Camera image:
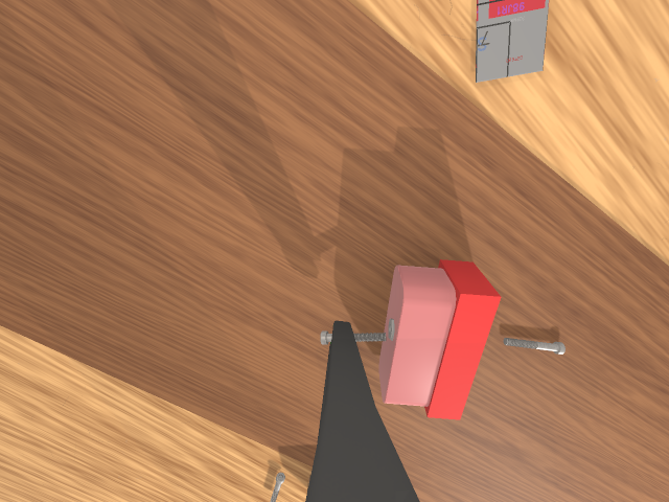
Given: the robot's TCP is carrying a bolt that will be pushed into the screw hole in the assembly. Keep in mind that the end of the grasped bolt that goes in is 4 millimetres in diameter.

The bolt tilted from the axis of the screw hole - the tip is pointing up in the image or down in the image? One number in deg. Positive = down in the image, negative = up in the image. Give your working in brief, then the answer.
Tip at (385, 336)
20 mm back along its center line: (342, 337)
If it were straight, that would be at (341, 333)
The difference has a component of 4.2 px down in the image
At about 2.26 px/mm, that's 4.2 / 2.26 = 1.9 mm
Its tail end leans asin(1.9 / 20) = 5° that way, so its tip points up in the image
Final answer: -5
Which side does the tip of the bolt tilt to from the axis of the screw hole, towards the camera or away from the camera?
towards
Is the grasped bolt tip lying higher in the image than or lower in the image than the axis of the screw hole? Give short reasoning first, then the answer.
Tip at (385, 336), screw hole at (389, 329)
Gap along the axis ≈ 2.1 mm
Pushed straight in, it lands at (390, 337)
Its miss has a component of 8.0 px down in the image
Scale that way ≈ 2.27 px/mm
Offset = 8.0 / 2.27 = 3.5 mm
Final answer: lower
